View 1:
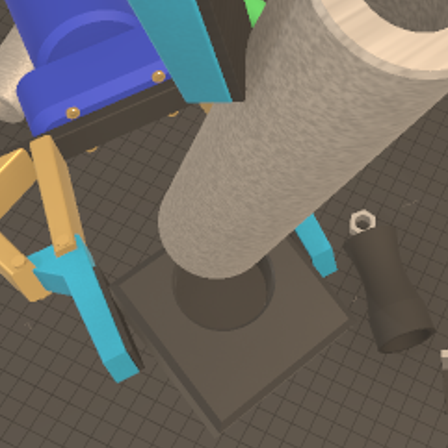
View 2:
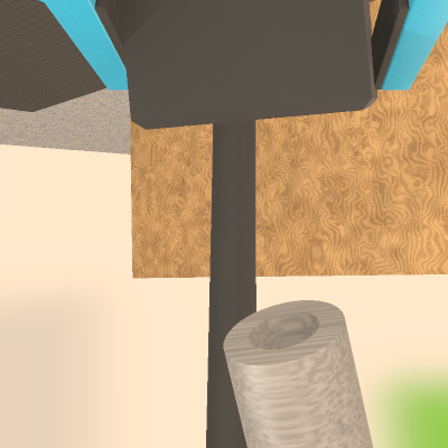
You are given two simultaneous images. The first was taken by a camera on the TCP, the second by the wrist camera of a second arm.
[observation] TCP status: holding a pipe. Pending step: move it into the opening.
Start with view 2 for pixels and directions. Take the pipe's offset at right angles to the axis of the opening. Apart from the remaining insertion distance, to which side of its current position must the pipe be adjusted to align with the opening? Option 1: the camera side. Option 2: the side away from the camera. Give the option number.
2
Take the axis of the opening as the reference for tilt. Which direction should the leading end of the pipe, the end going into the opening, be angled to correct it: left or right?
right
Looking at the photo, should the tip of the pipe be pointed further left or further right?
It should be pointed further right.
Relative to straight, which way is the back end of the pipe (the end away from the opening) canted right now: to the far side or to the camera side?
Far side
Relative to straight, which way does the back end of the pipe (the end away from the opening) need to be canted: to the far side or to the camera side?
Camera side
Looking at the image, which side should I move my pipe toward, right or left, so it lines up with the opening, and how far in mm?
Right, 2.1 mm
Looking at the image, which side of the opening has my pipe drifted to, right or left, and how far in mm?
Left, 2.1 mm
